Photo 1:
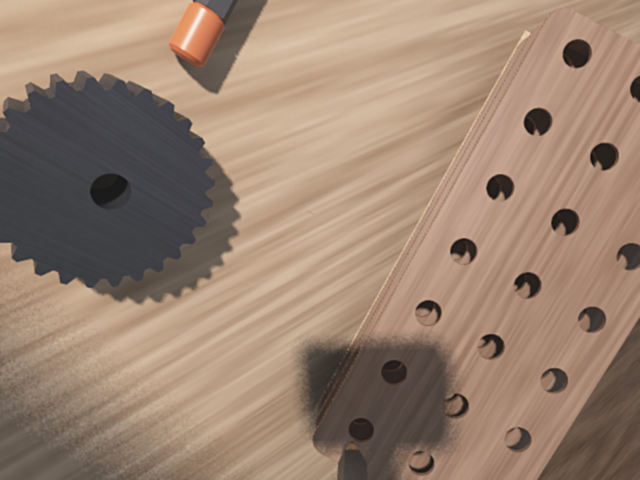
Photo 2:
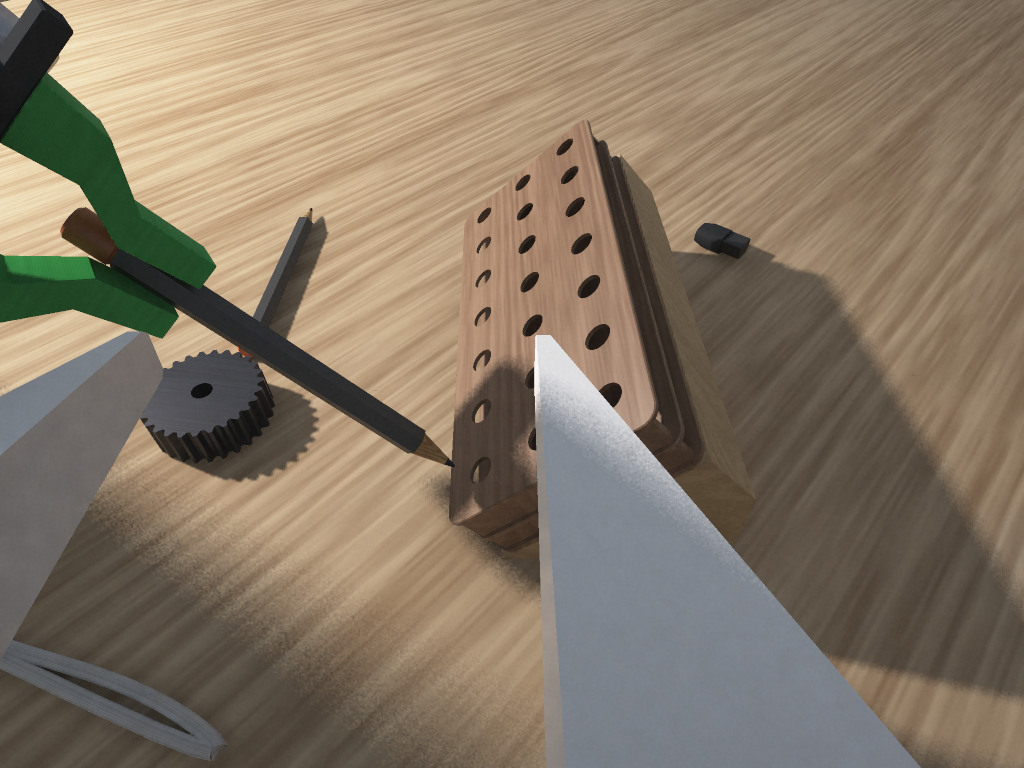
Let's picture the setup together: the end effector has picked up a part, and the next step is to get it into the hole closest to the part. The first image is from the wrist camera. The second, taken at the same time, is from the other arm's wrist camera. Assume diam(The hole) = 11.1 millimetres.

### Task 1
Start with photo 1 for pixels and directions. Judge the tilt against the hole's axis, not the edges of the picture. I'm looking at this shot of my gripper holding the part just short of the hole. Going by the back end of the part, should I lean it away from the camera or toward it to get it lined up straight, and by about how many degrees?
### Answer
Away from the camera, 8.1°

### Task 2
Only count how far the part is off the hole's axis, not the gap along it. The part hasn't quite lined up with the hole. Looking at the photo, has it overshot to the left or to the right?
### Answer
It has overshot to the left.

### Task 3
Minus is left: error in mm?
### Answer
-3.9 mm

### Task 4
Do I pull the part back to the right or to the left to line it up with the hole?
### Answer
right
